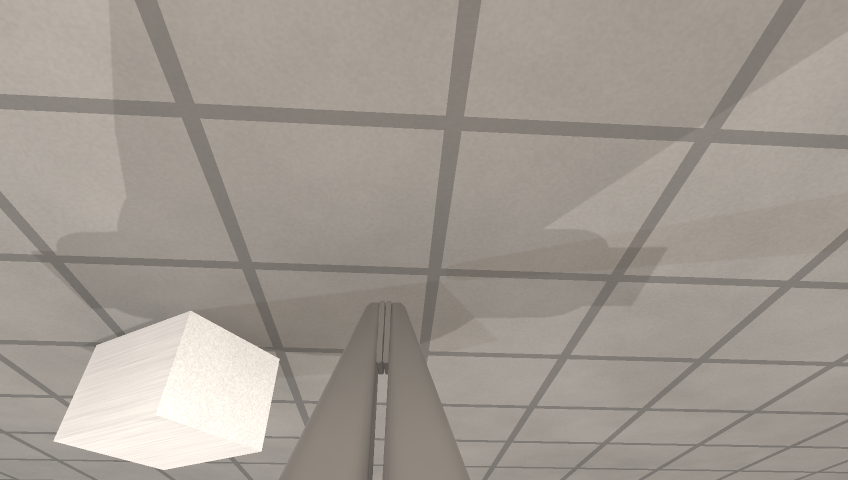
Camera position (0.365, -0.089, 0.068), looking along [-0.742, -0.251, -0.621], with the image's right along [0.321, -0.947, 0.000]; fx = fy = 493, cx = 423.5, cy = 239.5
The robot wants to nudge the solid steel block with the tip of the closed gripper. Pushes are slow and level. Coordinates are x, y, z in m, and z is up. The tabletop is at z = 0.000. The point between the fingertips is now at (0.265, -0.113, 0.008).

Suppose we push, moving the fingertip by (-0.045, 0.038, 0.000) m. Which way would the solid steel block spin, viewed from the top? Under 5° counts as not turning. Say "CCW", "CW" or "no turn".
no turn

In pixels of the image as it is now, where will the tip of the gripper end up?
(217, 362)

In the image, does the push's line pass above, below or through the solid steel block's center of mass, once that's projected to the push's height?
Through it
